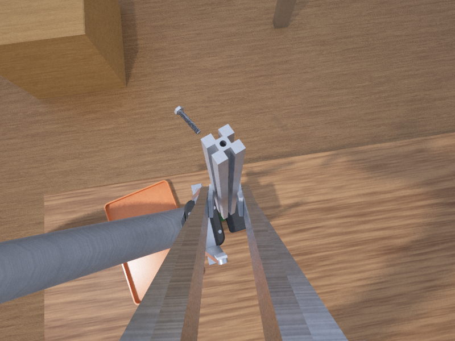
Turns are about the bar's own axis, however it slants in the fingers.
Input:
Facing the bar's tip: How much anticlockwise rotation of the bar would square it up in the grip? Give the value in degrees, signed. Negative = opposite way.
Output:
+30
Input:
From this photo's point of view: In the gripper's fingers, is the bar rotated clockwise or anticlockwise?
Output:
anticlockwise
